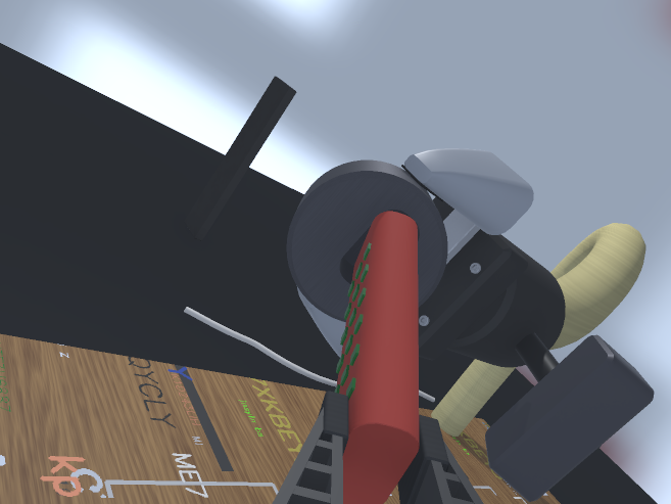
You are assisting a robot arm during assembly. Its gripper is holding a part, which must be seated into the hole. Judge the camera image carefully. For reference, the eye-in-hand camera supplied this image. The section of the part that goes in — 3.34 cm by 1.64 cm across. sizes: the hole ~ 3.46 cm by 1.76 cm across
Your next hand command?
Tilt the part's back end 6° right and 17° towards the camera, pivoting on its tip. Turn it 21° clockwise, as seen from its back end. Shift the part 2.1 mm left and 1.9 mm away from the camera. Then slide it straight in.
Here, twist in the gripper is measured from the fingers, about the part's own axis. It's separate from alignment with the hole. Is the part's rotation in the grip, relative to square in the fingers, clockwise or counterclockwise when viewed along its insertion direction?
Clockwise
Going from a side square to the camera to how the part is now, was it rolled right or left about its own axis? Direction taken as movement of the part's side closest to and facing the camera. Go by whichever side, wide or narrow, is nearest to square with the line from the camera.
Right
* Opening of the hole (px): (379, 250)
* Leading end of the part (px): (384, 250)
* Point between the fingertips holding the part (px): (372, 434)
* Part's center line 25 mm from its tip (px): (381, 292)
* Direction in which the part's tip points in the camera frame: [0.09, -0.56, 0.82]
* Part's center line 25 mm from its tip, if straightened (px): (387, 273)
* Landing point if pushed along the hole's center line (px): (384, 245)
